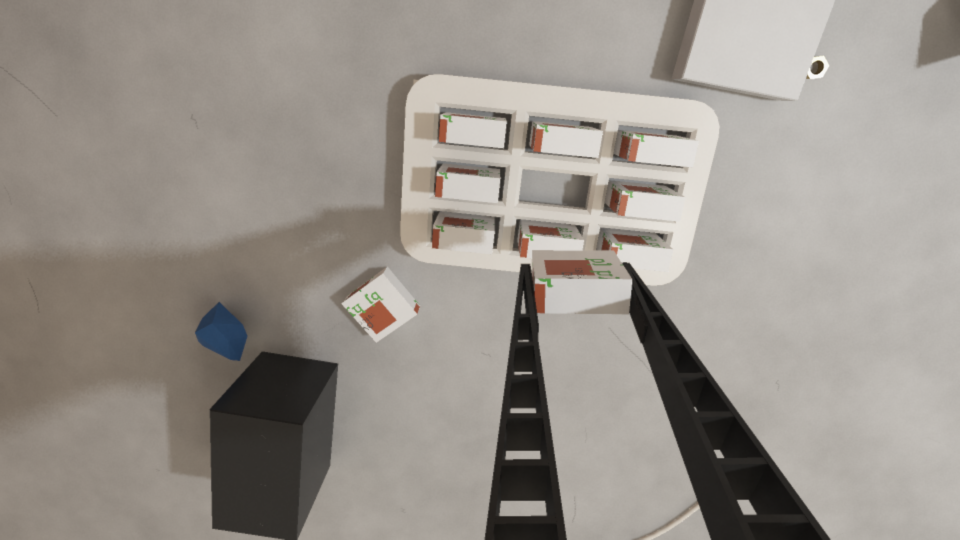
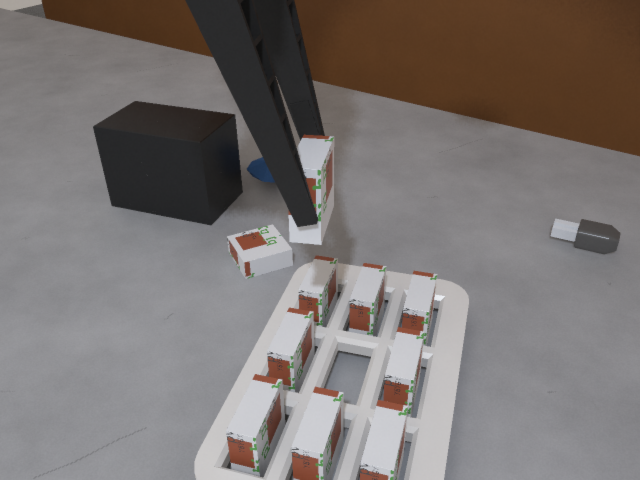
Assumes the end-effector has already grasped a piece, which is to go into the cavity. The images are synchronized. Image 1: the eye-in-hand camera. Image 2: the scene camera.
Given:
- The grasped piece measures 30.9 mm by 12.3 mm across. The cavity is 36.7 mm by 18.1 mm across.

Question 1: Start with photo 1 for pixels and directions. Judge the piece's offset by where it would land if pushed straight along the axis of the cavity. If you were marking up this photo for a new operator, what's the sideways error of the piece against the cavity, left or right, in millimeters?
Left, 2 mm

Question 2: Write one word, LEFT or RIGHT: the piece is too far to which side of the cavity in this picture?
LEFT

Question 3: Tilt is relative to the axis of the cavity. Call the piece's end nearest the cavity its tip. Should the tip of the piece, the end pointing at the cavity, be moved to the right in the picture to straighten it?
No

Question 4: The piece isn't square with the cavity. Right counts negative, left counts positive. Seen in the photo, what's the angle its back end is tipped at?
2°

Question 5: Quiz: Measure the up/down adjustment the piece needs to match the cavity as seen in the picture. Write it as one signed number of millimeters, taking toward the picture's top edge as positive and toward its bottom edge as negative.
+15 mm

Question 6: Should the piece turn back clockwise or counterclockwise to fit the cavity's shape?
clockwise

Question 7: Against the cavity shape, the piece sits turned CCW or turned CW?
CCW

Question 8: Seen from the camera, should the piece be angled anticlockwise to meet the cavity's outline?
No
